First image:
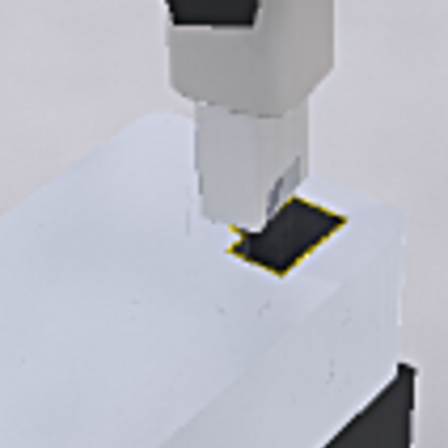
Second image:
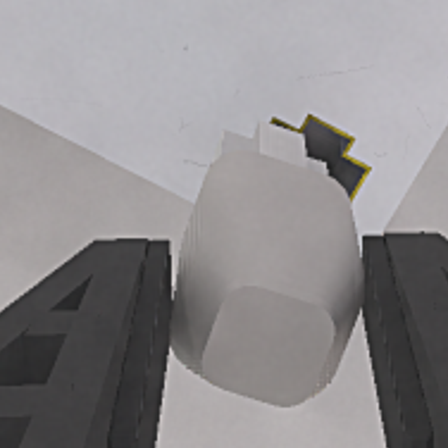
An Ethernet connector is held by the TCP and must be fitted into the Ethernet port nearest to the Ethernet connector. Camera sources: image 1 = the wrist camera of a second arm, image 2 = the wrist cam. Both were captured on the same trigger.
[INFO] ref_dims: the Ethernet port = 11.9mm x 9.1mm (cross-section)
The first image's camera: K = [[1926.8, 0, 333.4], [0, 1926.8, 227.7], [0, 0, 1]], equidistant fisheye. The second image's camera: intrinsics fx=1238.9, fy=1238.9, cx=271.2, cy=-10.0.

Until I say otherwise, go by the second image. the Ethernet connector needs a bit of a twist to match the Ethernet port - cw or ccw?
cw
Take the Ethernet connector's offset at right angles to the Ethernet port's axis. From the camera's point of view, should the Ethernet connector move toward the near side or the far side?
Toward the far side.
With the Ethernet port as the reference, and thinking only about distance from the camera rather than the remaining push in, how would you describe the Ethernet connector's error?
Closer to the camera than the target
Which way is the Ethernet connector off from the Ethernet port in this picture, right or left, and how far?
Left, 5 mm
